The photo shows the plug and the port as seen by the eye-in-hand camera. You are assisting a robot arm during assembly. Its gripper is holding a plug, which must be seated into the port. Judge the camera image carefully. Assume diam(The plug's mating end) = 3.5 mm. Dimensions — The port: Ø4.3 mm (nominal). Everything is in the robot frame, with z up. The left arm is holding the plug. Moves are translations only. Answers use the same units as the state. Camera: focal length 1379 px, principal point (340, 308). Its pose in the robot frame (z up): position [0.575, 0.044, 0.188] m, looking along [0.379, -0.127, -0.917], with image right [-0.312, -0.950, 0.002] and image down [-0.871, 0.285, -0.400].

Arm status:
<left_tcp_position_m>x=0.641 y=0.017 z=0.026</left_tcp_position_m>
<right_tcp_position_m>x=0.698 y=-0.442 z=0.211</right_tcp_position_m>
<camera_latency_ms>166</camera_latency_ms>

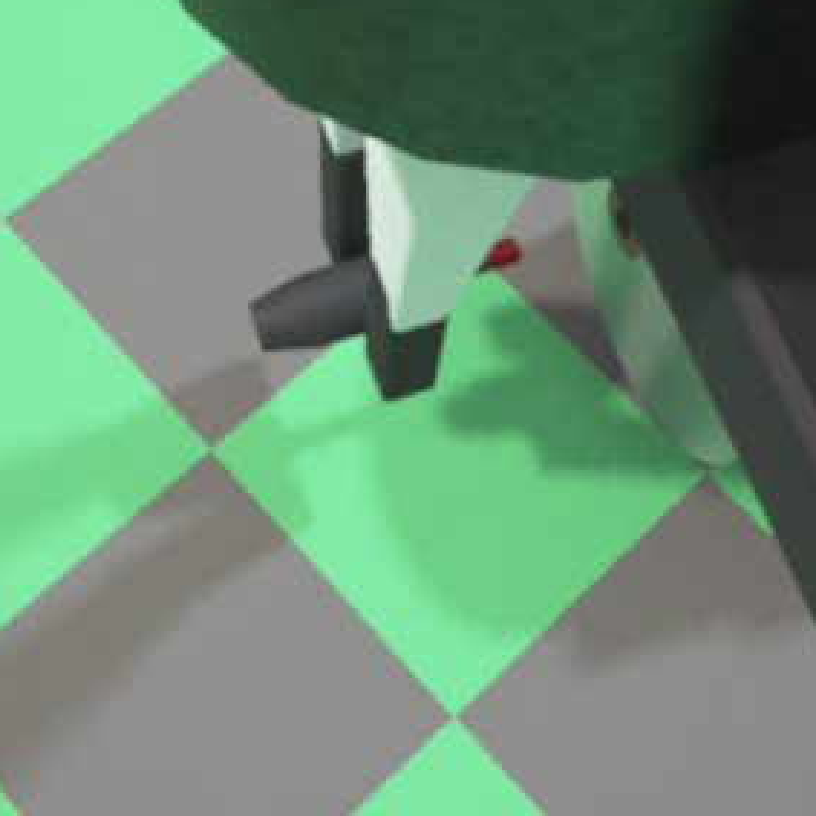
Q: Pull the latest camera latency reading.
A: 166 ms

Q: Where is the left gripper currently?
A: x=0.641 y=0.017 z=0.026

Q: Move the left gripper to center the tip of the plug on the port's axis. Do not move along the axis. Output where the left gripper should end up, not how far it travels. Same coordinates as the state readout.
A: x=0.641 y=0.017 z=0.024
